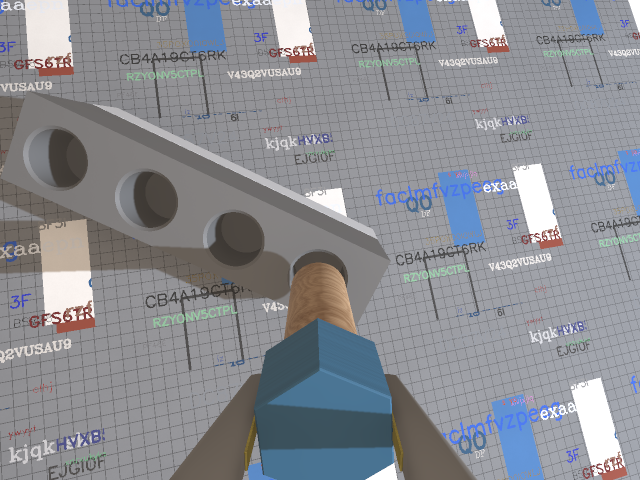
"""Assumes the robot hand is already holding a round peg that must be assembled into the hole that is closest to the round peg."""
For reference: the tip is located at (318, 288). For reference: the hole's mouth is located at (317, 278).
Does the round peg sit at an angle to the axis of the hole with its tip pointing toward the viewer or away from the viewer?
Toward
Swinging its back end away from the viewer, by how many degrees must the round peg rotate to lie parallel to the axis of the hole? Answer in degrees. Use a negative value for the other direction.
-2
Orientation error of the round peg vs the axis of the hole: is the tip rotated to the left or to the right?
Left
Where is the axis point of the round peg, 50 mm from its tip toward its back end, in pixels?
(320, 332)
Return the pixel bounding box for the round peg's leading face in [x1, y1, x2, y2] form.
[291, 262, 345, 313]
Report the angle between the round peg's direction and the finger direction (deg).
3°
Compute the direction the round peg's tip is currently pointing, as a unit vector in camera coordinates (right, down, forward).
[-0.03, -0.24, 0.97]
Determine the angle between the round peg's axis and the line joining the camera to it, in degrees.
21°
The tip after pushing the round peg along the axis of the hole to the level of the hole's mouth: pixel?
(318, 278)
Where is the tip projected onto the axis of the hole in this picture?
(317, 288)
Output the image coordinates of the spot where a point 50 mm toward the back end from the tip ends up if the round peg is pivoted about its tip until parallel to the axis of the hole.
(316, 328)
